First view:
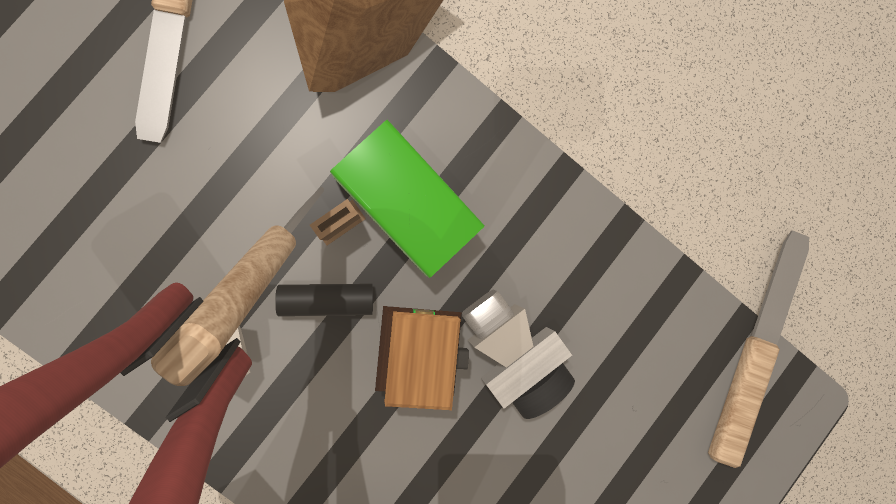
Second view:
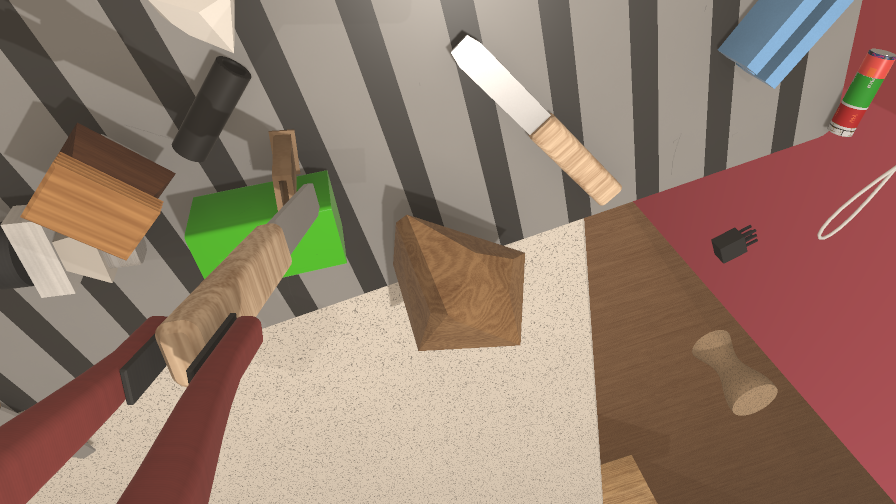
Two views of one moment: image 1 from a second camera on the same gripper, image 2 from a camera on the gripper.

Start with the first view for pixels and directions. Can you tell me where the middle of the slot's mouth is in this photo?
(333, 219)

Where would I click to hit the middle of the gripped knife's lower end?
(314, 195)

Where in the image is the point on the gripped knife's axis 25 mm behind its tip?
(301, 212)

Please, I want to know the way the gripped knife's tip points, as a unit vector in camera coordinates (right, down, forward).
[0.00, -0.34, 0.94]

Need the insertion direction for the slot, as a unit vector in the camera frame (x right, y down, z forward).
[-0.12, 0.00, 0.99]

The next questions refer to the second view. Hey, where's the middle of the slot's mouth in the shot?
(284, 195)

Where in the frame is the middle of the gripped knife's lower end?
(315, 195)

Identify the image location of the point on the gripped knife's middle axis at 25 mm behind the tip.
(301, 211)

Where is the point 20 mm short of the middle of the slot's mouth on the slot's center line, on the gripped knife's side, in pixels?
(284, 220)

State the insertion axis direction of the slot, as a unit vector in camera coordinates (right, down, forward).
[-0.22, -0.59, 0.77]

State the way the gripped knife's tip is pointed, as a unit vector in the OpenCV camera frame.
[0.00, -0.34, 0.94]

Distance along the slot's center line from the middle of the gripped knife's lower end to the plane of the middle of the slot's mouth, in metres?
0.0029 m

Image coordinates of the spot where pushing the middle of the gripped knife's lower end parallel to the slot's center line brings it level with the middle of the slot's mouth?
(314, 191)

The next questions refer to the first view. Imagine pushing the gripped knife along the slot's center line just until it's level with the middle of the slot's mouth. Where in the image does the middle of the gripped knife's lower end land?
(315, 196)

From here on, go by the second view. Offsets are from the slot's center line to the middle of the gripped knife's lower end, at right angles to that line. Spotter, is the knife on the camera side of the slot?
Yes

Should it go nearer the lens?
No

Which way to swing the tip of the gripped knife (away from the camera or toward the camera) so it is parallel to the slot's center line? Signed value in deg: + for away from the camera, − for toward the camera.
-16

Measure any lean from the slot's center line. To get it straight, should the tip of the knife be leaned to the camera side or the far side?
Lean it 16° to the camera side.

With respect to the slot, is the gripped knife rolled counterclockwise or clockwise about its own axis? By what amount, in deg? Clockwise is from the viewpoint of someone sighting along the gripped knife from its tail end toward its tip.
counterclockwise, 11 deg

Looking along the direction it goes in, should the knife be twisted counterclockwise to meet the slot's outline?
No.

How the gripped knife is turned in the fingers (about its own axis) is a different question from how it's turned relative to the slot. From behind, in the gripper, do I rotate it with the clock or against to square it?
with

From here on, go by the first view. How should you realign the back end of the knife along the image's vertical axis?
Tilt it up
